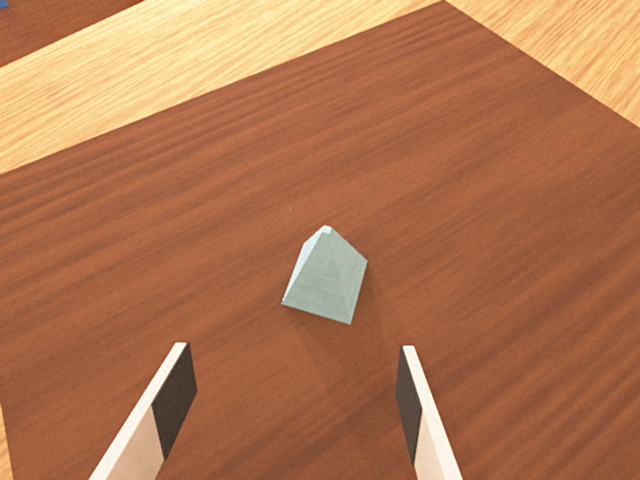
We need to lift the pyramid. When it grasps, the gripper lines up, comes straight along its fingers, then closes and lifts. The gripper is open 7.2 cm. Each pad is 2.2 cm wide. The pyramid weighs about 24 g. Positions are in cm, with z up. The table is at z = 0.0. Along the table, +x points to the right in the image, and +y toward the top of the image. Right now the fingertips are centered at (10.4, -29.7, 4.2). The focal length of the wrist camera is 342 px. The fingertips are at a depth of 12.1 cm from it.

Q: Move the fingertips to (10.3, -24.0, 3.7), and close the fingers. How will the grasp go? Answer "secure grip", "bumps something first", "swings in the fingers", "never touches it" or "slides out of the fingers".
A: secure grip

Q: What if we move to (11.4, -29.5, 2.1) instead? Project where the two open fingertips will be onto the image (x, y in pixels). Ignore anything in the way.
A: (235, 369) and (411, 371)

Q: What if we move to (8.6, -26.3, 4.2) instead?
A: (164, 277) and (343, 279)

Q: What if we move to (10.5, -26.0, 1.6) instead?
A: (227, 291) and (380, 293)

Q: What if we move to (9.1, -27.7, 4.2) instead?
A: (169, 311) and (357, 313)

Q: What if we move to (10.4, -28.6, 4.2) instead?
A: (199, 335) and (394, 338)

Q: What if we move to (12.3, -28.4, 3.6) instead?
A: (254, 333) and (440, 336)

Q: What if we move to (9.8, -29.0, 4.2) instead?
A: (181, 347) and (380, 350)
